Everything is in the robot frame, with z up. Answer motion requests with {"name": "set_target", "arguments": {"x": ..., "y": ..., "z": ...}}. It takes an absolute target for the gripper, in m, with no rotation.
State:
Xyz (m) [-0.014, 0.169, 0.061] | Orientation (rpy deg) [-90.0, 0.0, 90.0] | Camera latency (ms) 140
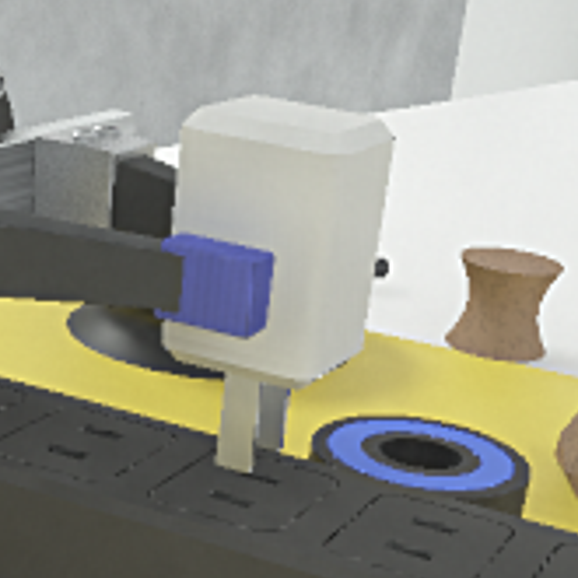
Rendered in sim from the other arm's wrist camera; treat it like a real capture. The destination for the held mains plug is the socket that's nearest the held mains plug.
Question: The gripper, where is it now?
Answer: [-0.014, 0.169, 0.061]
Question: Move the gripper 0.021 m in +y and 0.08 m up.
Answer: {"name": "set_target", "arguments": {"x": -0.014, "y": 0.190, "z": 0.141}}
